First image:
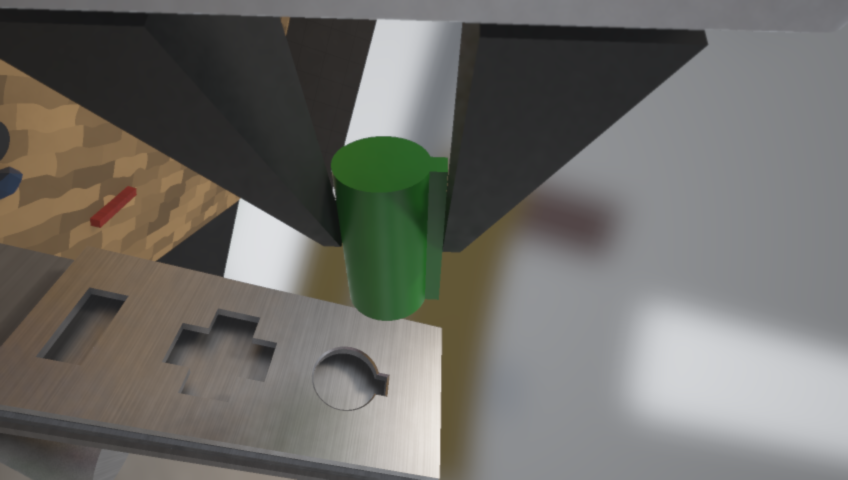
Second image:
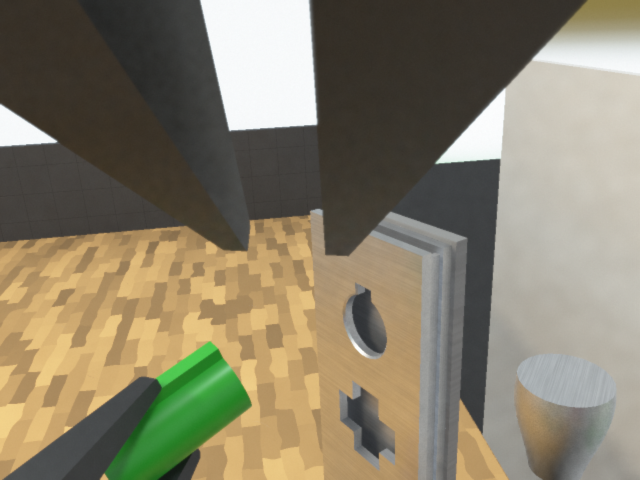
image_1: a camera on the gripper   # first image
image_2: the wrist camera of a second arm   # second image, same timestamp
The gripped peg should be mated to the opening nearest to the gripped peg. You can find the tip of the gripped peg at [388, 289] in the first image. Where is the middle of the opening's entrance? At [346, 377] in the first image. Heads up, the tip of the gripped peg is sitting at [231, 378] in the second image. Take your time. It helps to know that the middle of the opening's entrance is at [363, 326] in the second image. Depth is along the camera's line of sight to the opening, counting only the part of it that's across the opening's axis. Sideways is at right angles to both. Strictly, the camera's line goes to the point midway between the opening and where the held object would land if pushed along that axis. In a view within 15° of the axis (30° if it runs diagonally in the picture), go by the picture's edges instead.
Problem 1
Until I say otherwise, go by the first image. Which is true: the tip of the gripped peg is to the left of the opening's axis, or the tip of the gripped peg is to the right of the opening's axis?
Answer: right
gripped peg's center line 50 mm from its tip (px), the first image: [383, 188]
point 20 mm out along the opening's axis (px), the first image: [354, 357]
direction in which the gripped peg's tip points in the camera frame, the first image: [-0.01, 0.73, 0.68]
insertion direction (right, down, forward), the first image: [-0.31, 0.68, 0.66]
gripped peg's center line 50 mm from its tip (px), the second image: [128, 453]
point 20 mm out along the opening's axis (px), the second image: [332, 339]
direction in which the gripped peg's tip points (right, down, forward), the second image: [0.76, -0.50, 0.41]
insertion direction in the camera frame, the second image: [0.81, -0.24, 0.54]
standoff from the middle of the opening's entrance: 75 mm
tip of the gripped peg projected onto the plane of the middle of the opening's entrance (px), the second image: [363, 323]
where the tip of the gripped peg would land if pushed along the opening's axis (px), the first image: [350, 377]
